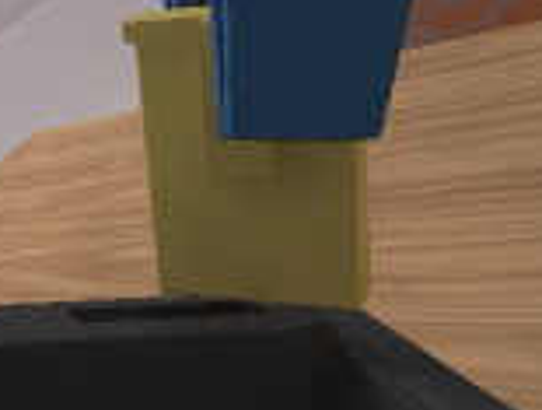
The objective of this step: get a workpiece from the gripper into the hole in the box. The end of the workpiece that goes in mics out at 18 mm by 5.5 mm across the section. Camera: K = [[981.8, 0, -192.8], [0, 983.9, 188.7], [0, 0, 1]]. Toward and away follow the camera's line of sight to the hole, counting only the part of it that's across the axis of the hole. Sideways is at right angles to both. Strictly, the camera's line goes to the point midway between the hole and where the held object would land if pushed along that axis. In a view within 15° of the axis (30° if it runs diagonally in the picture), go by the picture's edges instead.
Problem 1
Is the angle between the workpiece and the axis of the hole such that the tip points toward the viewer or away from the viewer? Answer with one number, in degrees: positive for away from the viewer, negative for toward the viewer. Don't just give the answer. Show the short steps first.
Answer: If it were straight, the workpiece would be seen about 79° from end-on
It's seen about 67° from end-on
Its back end leans 79 - 67 = 12° toward the viewer, so its tip points away from the viewer
So: 12
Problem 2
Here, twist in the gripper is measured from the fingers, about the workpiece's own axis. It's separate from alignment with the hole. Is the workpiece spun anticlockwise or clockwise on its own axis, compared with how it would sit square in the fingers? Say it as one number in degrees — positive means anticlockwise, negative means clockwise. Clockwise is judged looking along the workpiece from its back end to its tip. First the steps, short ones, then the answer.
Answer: Across its tip, its midline runs from (165, 283) to (367, 300)
Square in the fingers, that would run from (161, 301) to (363, 281)
So it's rolled about 28° clockwise
So: -28
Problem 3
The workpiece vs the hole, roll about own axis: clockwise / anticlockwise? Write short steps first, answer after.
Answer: Across its tip, its midline runs from (165, 283) to (367, 300)
Matched to the hole, that would run from (167, 308) to (352, 274)
So it's rolled about 41° clockwise
So: Clockwise
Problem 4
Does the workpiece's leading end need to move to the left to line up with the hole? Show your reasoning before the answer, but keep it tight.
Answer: Tip at (260, 291), hole at (164, 311)
Gap along the axis ≈ 2.0 mm
Pushed straight in, it lands at (260, 312)
Its miss has a component of 95.7 px to the right
Scale that way ≈ 11.19 px/mm
Offset = 95.7 / 11.19 = 8.6 mm
So: Yes
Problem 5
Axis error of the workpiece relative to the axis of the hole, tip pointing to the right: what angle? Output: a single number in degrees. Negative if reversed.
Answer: 3
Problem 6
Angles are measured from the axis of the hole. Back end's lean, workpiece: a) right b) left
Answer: b
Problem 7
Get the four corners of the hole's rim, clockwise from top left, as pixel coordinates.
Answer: (61, 309), (243, 300), (274, 312), (80, 323)
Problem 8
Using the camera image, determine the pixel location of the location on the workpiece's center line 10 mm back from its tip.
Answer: (253, 191)
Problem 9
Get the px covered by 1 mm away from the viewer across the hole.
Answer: 2.2
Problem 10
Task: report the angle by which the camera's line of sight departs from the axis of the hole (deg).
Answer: 78°
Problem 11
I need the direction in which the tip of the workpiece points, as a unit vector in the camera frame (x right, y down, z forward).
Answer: [0.17, 0.95, 0.25]
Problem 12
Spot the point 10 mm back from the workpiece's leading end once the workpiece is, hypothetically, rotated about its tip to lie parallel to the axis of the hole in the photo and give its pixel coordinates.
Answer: (259, 187)
